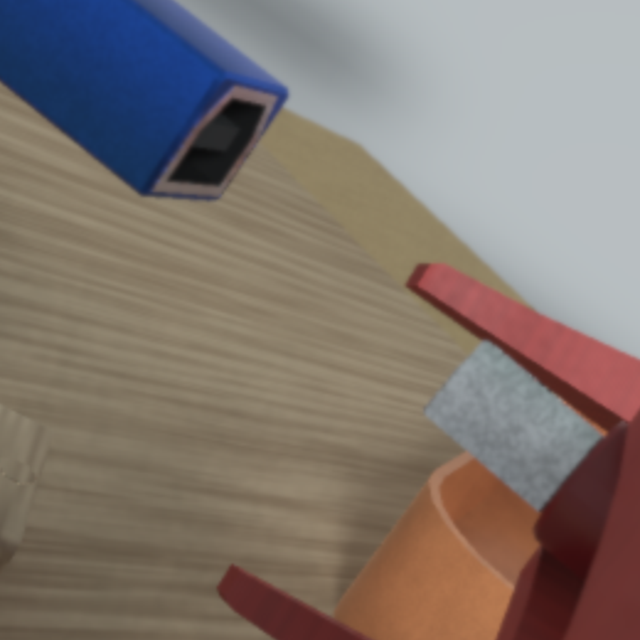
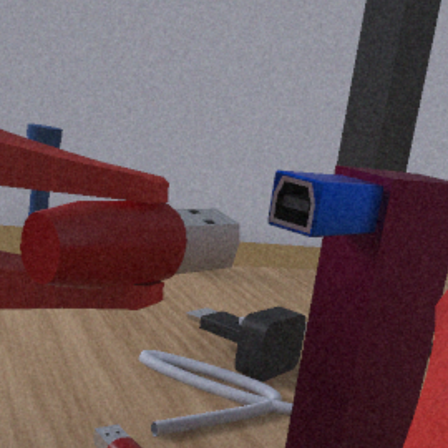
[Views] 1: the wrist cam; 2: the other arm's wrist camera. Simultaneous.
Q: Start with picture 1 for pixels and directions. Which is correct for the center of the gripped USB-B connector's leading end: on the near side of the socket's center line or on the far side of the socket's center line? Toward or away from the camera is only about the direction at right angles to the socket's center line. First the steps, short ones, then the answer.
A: Picture 1: tip at (461,378), socket at (221,142)
Picture 2: tip at (222,236), socket at (293,203)
Let g be the gap along the axis, d the offset away from picture 1's camera, and s the offset downward in picture 1
s ≈ 2.8 mm
In picture 1 it looks 25.5 mm out along the axis: 0.91 g + 0.41 d - 0.01 s = 25.5
In picture 2 it looks 11.5 mm out along the axis: 0.61 g - 0.71 d + 0.35 s = 11.5
Solving: g = 25.0 mm, d = 6.7 mm
Answer: Far side
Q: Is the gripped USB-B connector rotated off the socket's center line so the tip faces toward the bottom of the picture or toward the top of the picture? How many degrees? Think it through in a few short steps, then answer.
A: Tip at (461,378)
10 mm back along its center line: (558,459)
If it were straight, that would be at (560,457)
The difference has a component of 3.3 px toward the bottom of the picture
At about 13.0 px/mm, that's 3.3 / 13.0 = 0.3 mm
Its tail end leans asin(0.3 / 10) = 2° that way, so its tip points toward the top of the picture
Answer: 2° up
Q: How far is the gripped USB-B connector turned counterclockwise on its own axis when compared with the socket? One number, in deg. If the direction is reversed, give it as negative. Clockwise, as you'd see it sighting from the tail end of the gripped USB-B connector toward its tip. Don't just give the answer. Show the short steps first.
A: Across its tip, its midline runs from (431,414) to (491,342)
Matched to the socket, that would run from (434,414) to (488,342)
So it's rolled about 12° clockwise
Answer: -12
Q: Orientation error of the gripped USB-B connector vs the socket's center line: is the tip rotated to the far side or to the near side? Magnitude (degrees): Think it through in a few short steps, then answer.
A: Tip at (461,378)
10 mm back along its center line: (558,459)
If it were straight, that would be at (560,457)
The difference has a component of 0.3 px to the near side
At about 1.18 px/mm, that's 0.3 / 1.18 = 0.3 mm
Its tail end leans asin(0.3 / 10) = 2° that way, so its tip points to the far side
Answer: 2° to the far side
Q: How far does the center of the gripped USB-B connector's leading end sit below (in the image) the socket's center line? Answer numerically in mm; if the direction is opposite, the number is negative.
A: 2.8
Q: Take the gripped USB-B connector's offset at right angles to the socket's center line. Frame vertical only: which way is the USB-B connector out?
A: Toward the bottom
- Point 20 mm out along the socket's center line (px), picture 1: (419,299)
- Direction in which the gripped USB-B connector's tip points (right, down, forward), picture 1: [-0.77, -0.61, 0.18]
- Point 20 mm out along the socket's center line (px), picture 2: (222,202)
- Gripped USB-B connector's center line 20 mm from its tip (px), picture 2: (114,243)
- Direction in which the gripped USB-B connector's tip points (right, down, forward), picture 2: [0.52, -0.11, 0.85]
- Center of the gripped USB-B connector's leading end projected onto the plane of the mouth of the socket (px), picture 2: (312,231)
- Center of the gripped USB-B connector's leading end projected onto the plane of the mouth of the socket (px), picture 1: (225,190)
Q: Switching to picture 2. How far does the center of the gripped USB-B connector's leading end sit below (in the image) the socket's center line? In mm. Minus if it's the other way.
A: 5.6
